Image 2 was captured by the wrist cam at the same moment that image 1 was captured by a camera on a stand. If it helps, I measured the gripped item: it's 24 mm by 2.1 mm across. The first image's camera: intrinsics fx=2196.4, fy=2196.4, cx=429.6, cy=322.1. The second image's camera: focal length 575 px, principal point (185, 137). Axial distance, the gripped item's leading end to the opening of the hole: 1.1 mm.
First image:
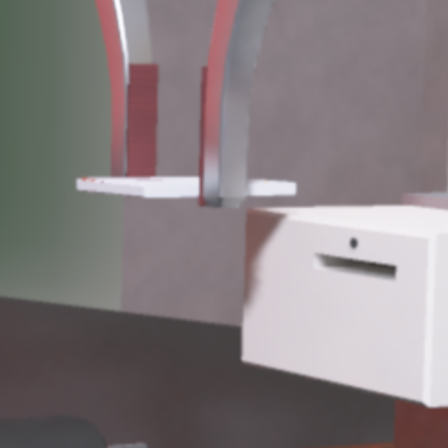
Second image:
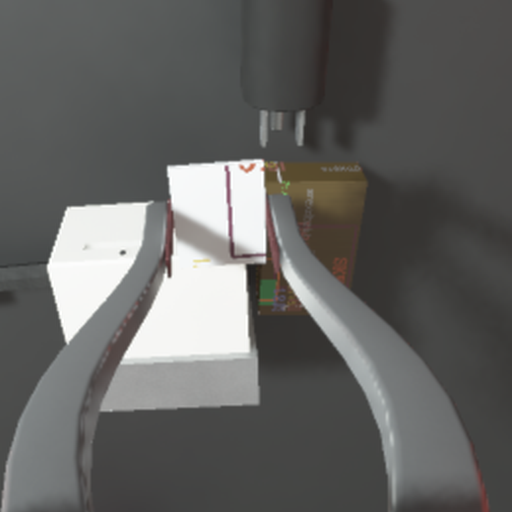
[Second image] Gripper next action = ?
Shift the gripped item 27 mm left and 16 mm to the far side. Then slide it straight in.
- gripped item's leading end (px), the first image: (259, 185)
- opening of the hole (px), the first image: (354, 266)
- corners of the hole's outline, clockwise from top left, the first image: (313, 252), (396, 265), (396, 281), (313, 267)
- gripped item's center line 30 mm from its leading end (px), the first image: (119, 187)
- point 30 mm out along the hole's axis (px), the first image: (211, 271)
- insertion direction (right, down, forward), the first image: [0.78, -0.04, 0.62]
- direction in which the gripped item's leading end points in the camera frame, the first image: [0.78, -0.05, 0.62]
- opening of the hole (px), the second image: (124, 244)
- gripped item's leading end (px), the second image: (222, 263)
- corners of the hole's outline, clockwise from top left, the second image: (84, 243), (165, 238), (165, 244), (82, 249)
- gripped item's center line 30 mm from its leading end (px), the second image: (216, 171)
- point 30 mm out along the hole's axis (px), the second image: (109, 158)
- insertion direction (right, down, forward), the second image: [0.08, 0.88, 0.47]
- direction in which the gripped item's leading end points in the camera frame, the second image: [0.08, 0.88, 0.47]
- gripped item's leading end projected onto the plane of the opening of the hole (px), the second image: (222, 266)
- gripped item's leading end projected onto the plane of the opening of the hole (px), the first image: (264, 185)
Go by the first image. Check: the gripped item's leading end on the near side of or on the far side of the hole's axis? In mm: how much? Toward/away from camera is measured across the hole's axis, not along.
far side, 28 mm
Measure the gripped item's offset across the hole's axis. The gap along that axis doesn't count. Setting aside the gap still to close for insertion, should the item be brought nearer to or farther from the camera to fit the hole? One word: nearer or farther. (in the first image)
nearer
